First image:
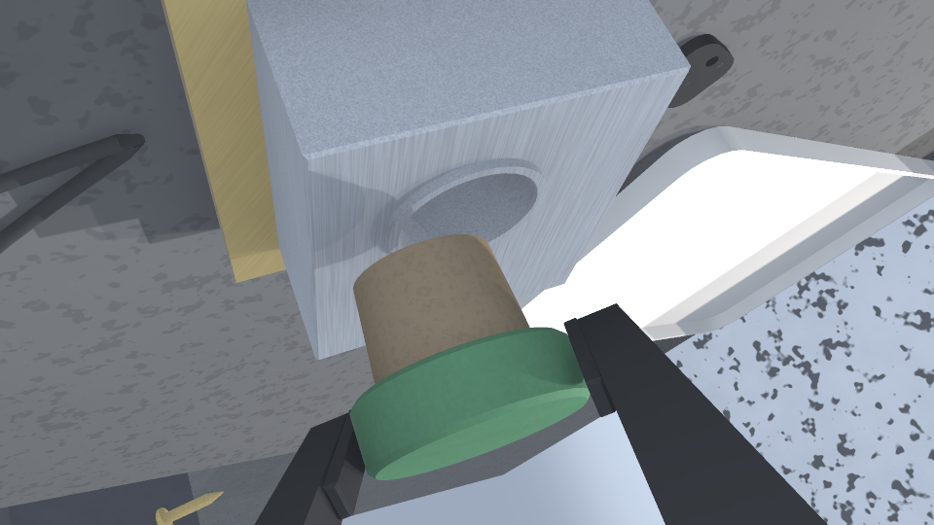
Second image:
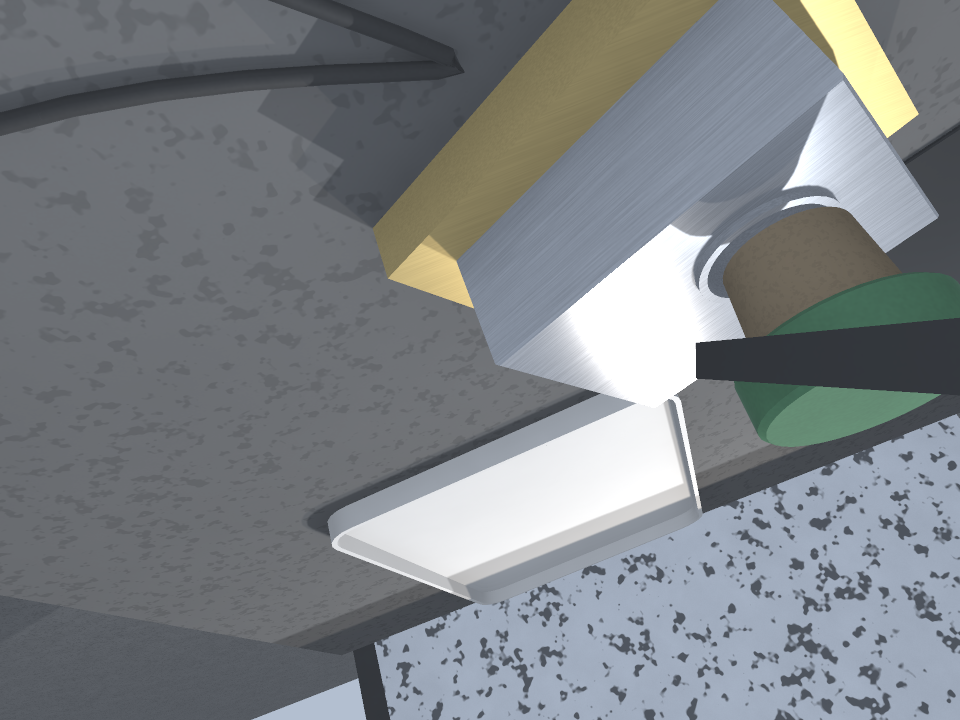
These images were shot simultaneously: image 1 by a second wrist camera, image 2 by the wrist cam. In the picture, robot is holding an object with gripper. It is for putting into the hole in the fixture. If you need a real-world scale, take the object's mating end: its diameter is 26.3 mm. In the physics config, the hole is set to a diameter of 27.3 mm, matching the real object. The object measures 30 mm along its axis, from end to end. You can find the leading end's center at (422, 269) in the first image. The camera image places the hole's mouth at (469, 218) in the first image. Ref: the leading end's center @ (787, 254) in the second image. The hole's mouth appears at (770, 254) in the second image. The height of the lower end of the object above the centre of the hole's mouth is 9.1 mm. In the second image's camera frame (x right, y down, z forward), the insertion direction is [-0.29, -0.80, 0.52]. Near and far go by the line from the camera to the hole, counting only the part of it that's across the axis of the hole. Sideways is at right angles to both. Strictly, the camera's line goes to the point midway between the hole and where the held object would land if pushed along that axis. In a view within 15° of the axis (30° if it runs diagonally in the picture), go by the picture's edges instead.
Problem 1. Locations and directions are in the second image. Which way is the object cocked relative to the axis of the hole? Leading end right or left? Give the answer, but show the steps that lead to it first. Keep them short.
Leading end at (787, 254)
30 mm back along its center line: (873, 396)
If it were straight, that would be at (886, 391)
The difference has a component of 13.4 px left
At about 6.93 px/mm, that's 13.4 / 6.93 = 1.9 mm
Its back end leans asin(1.9 / 30) = 4° that way, so its leading end points right
So: right

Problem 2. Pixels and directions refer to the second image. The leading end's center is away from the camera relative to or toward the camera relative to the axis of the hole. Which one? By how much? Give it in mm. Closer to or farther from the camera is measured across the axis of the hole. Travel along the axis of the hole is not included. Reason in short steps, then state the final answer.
The second image: leading end at (787, 254), hole at (770, 254)
The first image: leading end at (422, 269), hole at (469, 218)
Let g be the gap along the axis, d the offset away from the second image's camera, and s the offset to the right in the second image
s ≈ 2.4 mm
In the second image it looks 1.7 mm out along the axis: 0.88 g + 0.47 d = 1.7
In the first image it looks -10.7 mm across the axis (right is positive): 0.88 d + 0.47 s = -10.7
Solving: g = 9.1 mm, d = -13.4 mm
So: toward, 13.4 mm
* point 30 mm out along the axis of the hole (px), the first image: (535, 366)
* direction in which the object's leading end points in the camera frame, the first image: [-0.34, -0.88, 0.34]
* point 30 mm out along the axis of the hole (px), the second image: (854, 373)
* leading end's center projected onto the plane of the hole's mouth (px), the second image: (761, 219)
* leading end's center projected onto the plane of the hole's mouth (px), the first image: (404, 225)

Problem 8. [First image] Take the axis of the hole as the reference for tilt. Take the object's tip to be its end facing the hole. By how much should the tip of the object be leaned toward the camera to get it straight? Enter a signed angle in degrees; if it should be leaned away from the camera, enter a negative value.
-3°
